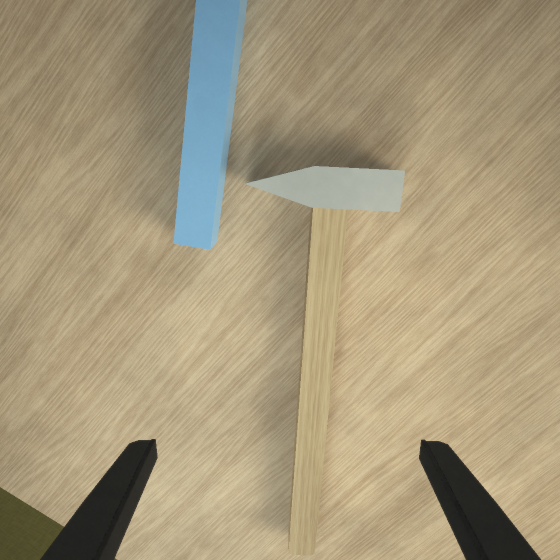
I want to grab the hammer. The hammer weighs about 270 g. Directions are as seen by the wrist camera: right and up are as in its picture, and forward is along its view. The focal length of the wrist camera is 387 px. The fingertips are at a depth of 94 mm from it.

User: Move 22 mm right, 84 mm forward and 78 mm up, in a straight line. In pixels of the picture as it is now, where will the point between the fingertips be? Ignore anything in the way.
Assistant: (333, 200)

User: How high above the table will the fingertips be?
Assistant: 47 mm

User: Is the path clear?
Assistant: Yes
